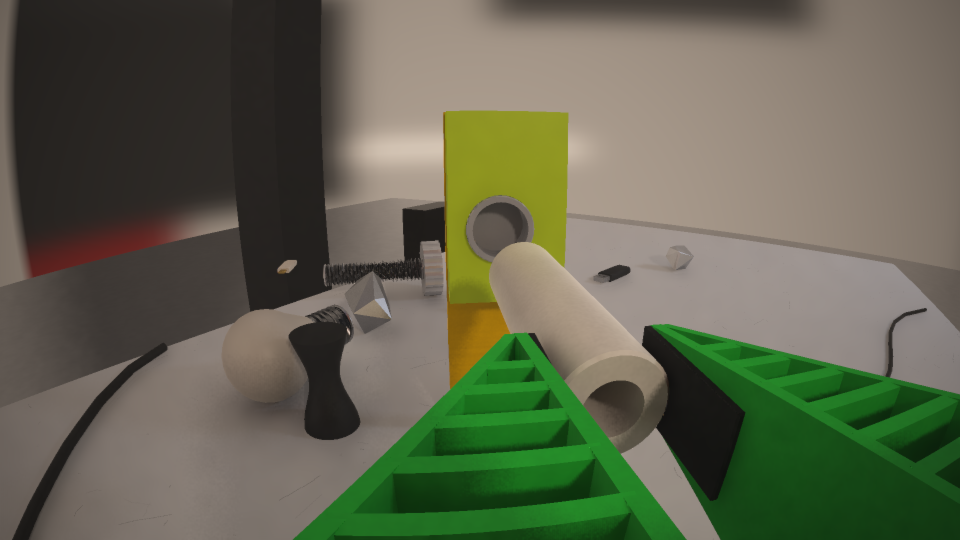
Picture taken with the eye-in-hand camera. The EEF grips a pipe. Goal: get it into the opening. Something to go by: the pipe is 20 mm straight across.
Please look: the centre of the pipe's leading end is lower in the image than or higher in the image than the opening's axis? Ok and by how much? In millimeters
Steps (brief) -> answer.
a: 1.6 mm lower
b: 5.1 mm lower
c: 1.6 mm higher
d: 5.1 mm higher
Tip at [522, 275], opening at [500, 230]
Gap along the axis ≈ 43.3 mm
Pushed straight in, it lands at [500, 243]
Its miss has a component of 13.0 px down in the image
Scale that way ≈ 2.57 px/mm
Offset = 13.0 / 2.57 = 5.1 mm
So: b
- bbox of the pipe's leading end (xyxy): [489, 242, 555, 306]
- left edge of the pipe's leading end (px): [489, 276]
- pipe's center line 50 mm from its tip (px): [571, 347]
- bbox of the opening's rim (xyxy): [472, 202, 528, 257]
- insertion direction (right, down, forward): [-0.11, -0.27, 0.96]
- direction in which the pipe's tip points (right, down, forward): [-0.11, -0.27, 0.96]
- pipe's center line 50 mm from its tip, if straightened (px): [571, 347]
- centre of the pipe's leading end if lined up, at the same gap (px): [523, 258]
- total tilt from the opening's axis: 0 degrees
